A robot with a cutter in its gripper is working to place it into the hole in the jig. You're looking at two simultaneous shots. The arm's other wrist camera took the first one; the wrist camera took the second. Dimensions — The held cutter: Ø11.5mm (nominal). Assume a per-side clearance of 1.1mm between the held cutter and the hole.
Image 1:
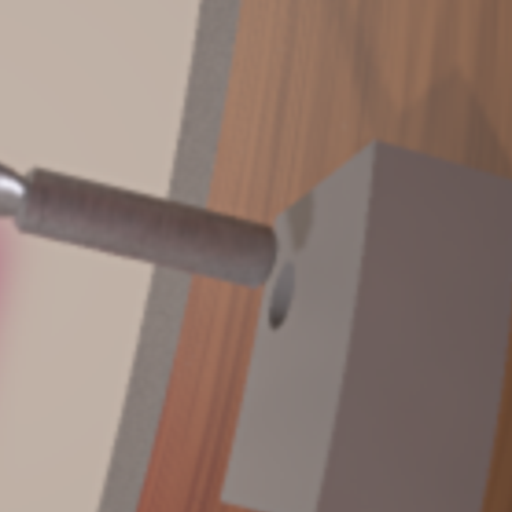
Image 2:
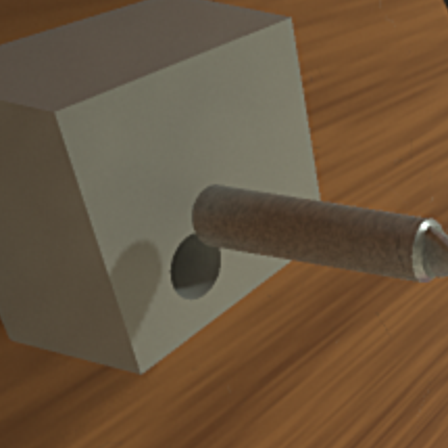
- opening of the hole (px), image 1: (281, 295)
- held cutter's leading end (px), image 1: (267, 258)
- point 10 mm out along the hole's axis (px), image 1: (233, 284)
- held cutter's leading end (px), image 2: (210, 214)
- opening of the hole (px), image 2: (196, 266)
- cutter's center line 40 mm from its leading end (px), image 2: (408, 247)
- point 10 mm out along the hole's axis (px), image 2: (242, 277)
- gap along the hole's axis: 8.4 mm
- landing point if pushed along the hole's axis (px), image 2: (169, 205)
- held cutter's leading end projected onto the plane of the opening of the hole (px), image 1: (310, 269)
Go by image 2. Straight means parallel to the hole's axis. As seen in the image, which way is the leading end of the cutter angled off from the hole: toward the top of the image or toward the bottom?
bottom
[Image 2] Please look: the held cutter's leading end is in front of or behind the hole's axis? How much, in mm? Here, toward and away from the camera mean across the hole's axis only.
in front, 10.7 mm
